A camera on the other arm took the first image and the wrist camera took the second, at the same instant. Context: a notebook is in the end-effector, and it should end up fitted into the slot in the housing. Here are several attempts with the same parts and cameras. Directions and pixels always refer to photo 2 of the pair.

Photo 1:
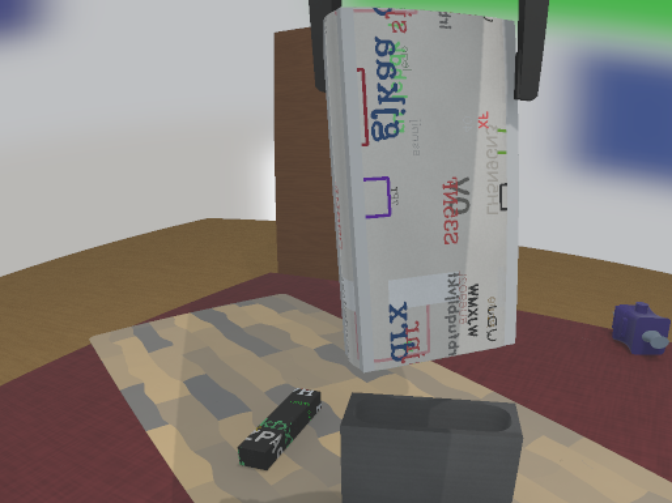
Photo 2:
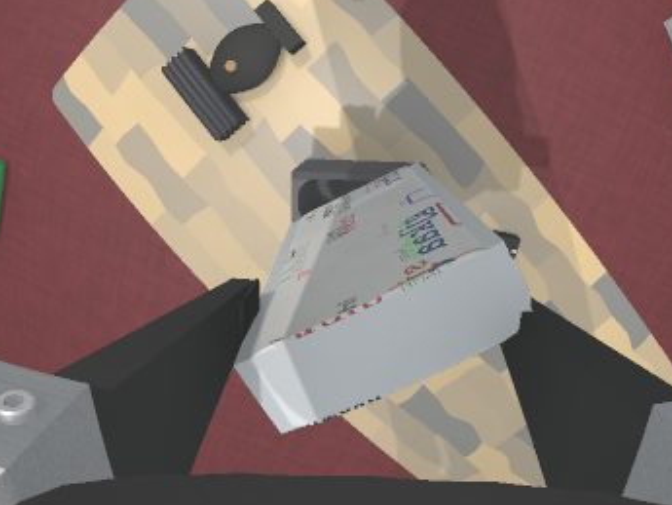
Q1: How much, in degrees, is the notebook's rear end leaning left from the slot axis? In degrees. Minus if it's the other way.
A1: -4
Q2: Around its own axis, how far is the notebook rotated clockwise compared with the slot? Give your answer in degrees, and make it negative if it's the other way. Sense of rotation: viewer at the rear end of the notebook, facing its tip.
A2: -28

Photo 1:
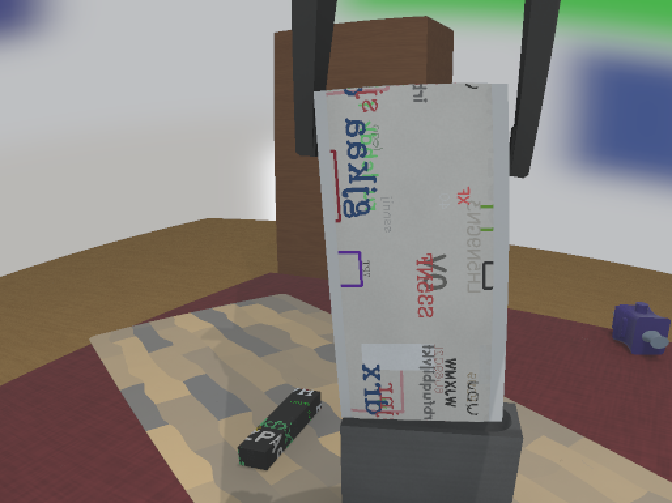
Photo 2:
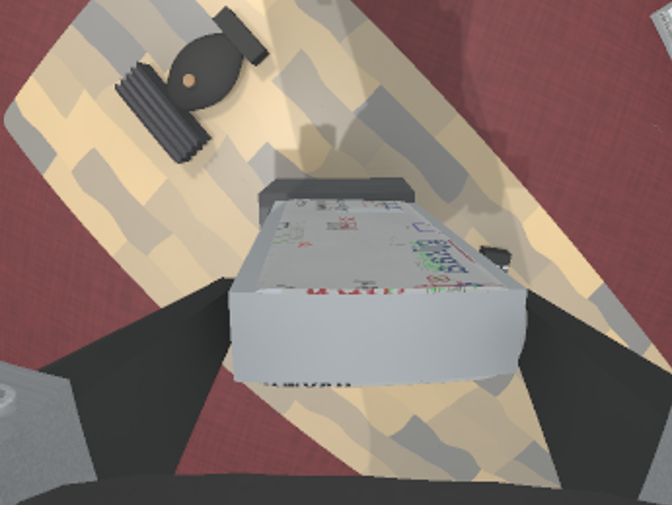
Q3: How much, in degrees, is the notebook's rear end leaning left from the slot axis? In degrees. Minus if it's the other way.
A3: -4
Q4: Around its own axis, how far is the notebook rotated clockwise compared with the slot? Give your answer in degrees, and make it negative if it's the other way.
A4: 2

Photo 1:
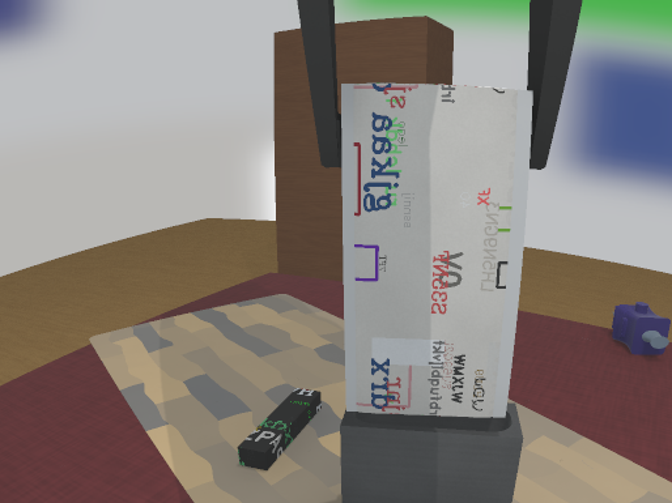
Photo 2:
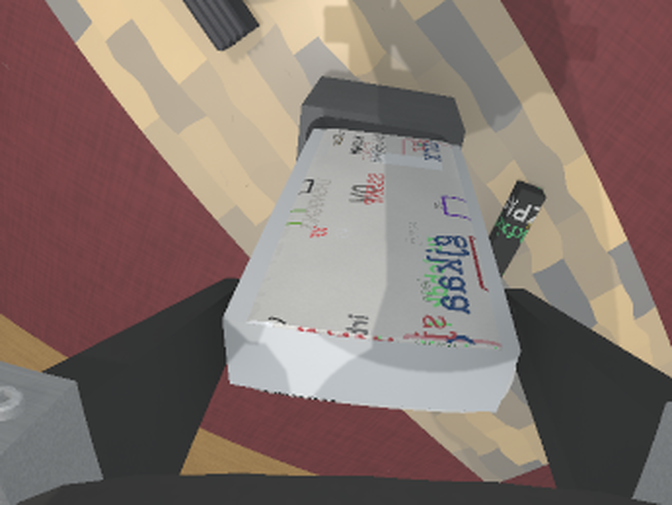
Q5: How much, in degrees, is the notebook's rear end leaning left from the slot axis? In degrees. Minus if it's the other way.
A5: -1
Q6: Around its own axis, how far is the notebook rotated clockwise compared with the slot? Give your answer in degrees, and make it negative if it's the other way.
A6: -2

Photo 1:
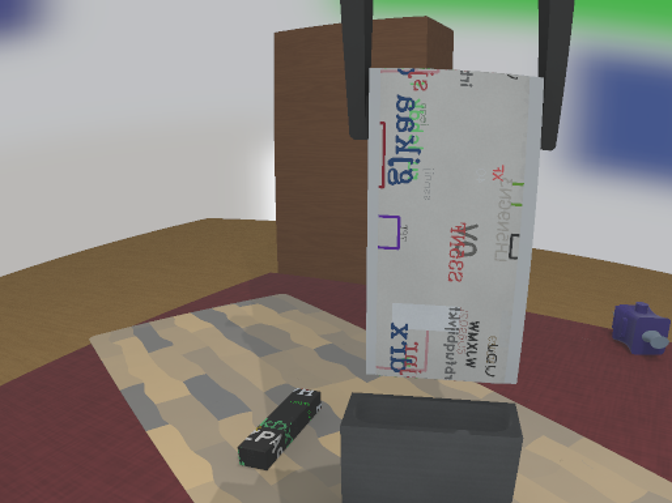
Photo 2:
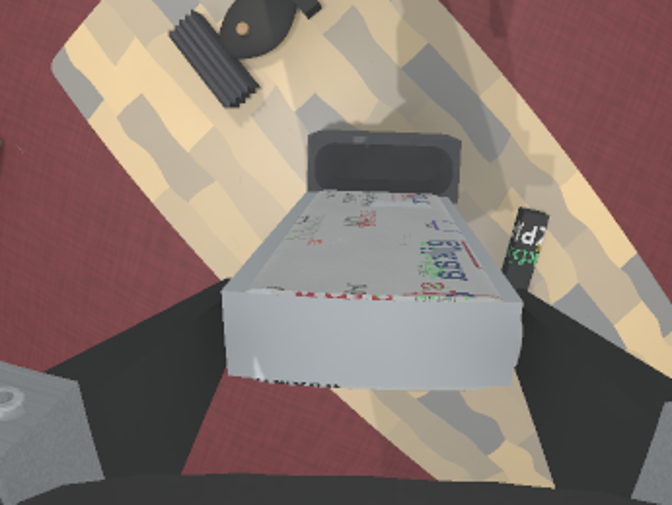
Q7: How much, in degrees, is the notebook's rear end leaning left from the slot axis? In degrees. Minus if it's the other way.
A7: 0
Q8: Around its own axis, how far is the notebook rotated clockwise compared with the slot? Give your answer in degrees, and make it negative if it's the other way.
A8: 0

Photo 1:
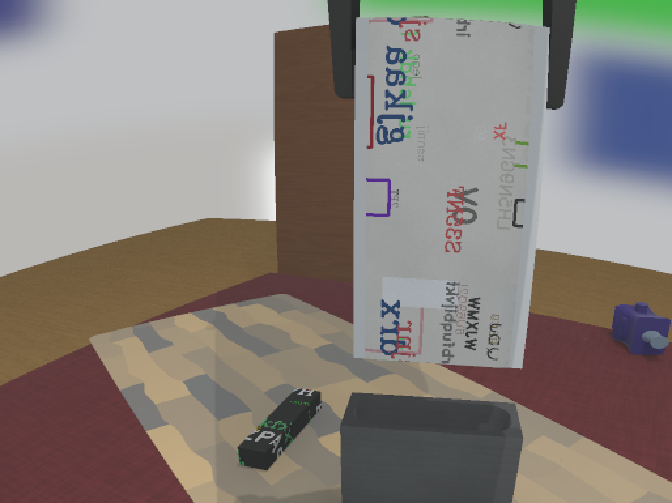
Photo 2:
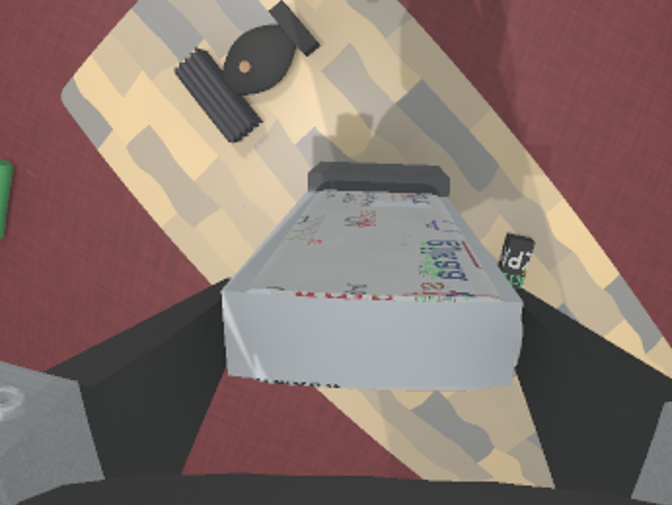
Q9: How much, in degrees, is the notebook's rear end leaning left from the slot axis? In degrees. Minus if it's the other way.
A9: 0
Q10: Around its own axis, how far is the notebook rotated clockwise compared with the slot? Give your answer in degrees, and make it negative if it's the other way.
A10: 0
